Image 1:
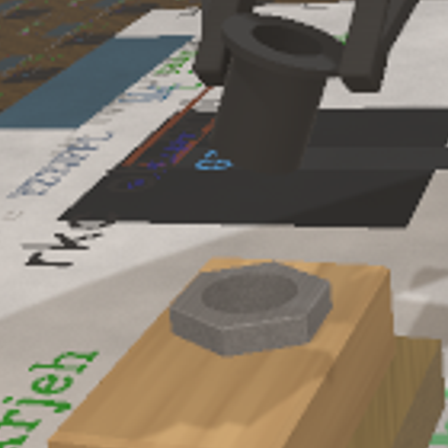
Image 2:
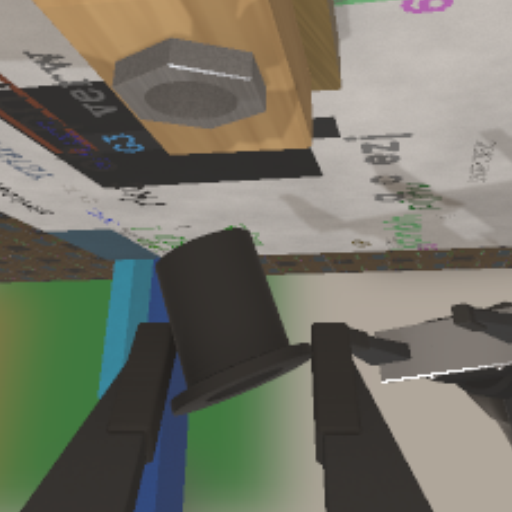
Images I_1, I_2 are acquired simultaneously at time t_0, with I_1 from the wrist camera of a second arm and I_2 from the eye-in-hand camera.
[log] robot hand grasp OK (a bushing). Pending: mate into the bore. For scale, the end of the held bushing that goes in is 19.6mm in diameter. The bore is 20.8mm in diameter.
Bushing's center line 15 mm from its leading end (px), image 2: [227, 328]
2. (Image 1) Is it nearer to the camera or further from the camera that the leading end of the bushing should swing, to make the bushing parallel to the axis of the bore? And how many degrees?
8.2° nearer
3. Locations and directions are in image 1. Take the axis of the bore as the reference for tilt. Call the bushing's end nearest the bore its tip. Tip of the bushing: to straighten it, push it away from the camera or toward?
Toward
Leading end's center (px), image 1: [255, 150]
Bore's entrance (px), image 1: [249, 292]
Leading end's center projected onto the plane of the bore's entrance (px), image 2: [212, 100]
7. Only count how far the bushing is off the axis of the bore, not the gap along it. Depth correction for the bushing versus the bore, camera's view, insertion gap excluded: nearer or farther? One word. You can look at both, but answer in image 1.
farther
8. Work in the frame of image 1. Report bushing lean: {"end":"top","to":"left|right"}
{"end":"top","to":"right"}
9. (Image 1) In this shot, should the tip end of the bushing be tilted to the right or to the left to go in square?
It should be tilted to the right.
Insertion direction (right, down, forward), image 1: [0.12, 0.95, 0.30]
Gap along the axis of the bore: 0.032 m
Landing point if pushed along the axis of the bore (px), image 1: [270, 294]
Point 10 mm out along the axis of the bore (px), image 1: [244, 249]
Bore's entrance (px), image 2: [191, 101]
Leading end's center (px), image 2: [203, 250]
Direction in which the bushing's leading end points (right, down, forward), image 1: [-0.21, 0.88, 0.43]
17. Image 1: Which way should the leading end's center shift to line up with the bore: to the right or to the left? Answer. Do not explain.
Left
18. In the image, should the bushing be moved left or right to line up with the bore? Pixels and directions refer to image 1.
Left
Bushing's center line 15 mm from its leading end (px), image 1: [274, 85]
